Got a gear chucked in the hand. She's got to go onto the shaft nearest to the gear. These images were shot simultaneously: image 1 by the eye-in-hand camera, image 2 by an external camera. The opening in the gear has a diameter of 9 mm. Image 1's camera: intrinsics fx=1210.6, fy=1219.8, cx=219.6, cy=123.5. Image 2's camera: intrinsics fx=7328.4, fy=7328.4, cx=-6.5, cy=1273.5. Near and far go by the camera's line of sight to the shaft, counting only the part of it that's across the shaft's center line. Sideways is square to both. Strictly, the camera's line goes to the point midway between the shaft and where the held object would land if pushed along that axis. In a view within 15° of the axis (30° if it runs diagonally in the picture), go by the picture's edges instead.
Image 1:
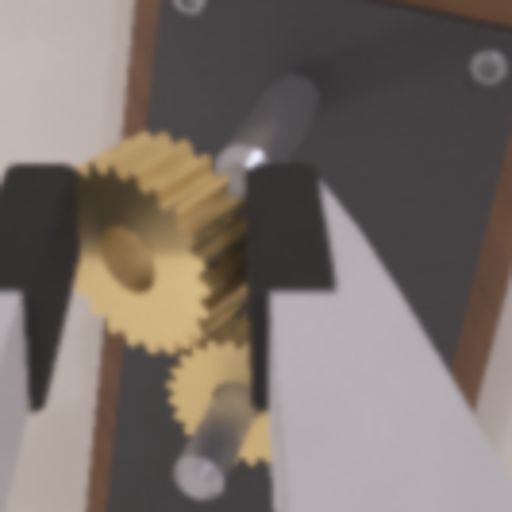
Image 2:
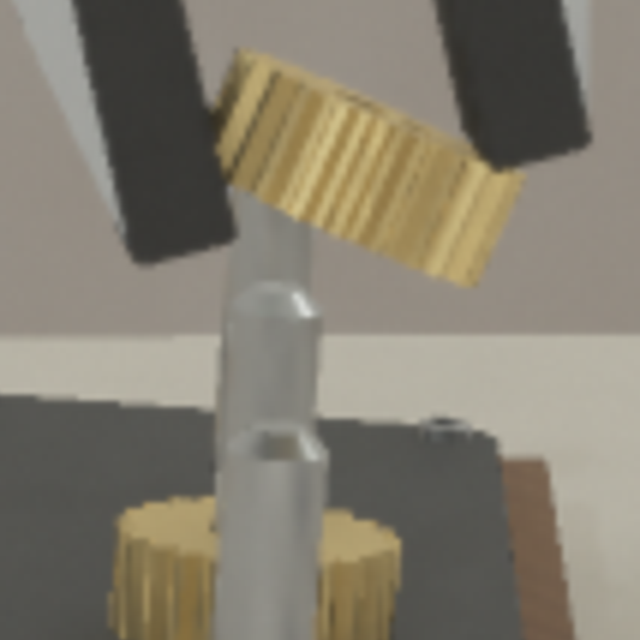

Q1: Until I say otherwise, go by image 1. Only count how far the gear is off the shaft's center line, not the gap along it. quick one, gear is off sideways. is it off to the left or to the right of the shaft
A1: to the left
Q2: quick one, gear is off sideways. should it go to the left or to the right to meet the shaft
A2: to the right
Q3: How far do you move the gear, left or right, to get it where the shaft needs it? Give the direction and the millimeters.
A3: 3 mm right
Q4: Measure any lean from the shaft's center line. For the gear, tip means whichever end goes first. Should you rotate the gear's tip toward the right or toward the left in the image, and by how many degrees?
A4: Toward the left, 15.2°
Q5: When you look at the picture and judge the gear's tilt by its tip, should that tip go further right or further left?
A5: The tip should go further left.
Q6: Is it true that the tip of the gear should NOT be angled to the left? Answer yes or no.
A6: no
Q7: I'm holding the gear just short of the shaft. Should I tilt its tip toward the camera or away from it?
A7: Away from the camera.
